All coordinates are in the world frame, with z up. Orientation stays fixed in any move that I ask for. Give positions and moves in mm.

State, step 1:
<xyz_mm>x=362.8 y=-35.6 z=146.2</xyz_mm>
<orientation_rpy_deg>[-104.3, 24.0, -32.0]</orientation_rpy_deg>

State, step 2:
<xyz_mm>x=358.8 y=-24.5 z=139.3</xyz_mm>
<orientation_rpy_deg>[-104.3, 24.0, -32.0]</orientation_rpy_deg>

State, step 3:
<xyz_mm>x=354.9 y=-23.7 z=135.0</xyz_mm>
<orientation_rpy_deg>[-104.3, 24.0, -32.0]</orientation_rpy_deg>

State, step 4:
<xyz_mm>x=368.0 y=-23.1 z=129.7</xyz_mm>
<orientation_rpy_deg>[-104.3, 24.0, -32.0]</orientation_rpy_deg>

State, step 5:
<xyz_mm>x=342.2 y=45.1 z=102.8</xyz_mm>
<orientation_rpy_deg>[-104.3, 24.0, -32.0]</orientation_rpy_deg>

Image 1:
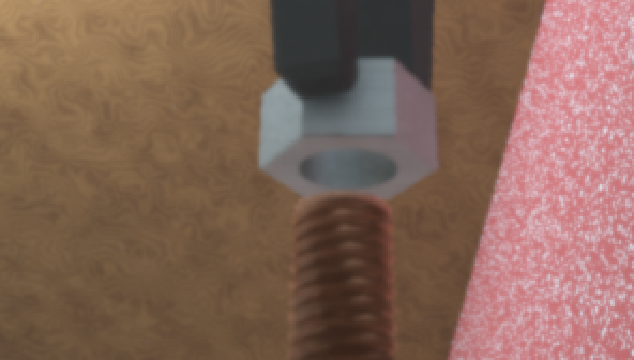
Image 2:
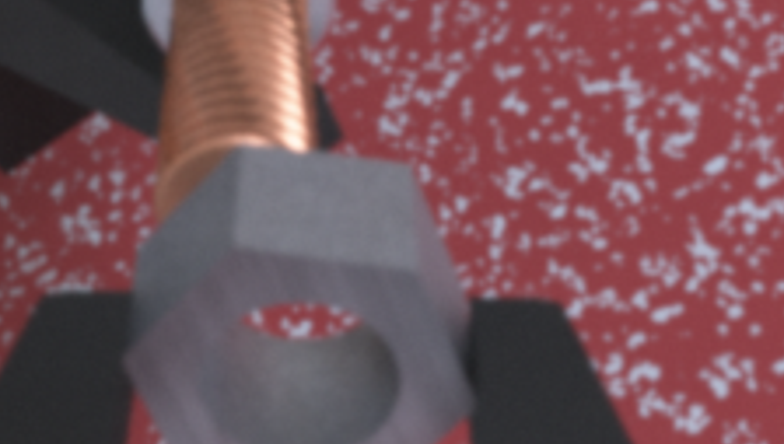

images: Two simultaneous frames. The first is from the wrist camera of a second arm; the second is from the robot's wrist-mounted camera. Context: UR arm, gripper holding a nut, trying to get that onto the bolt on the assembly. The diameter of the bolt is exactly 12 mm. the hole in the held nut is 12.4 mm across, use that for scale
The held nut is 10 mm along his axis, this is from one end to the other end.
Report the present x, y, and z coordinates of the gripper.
x=342.2 y=45.1 z=102.8
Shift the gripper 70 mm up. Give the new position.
x=342.2 y=45.1 z=172.8
